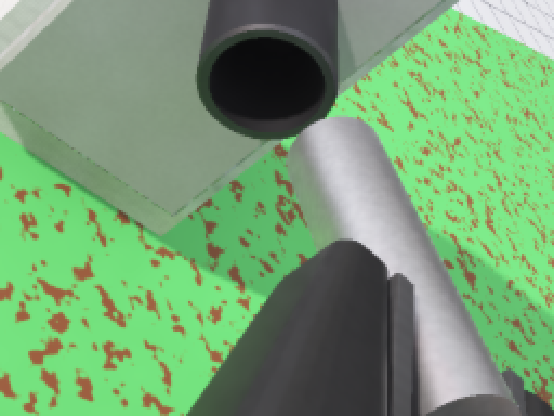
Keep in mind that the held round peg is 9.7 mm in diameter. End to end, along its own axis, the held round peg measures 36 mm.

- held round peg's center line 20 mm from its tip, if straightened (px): [334, 305]
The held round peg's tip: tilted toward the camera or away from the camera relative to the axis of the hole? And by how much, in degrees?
3° away
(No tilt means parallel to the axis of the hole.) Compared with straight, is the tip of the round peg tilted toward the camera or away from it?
The tip is tilted 3° away from the camera.
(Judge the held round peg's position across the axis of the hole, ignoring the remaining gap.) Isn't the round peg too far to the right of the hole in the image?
Yes
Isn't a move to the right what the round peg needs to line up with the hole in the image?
No
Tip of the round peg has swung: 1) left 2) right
1
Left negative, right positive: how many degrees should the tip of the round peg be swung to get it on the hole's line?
15°
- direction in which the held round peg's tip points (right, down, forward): [-0.33, -0.59, 0.74]
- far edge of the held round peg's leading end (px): [332, 196]
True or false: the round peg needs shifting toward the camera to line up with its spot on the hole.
True
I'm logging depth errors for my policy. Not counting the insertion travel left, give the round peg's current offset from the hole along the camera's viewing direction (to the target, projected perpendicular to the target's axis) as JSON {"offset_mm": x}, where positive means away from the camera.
{"offset_mm": 2.0}
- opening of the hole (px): [267, 86]
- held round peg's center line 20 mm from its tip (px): [394, 291]
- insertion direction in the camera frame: [-0.08, -0.64, 0.76]
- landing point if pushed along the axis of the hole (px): [334, 106]
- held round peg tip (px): [334, 157]
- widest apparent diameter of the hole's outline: 117 px
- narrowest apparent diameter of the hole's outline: 95 px
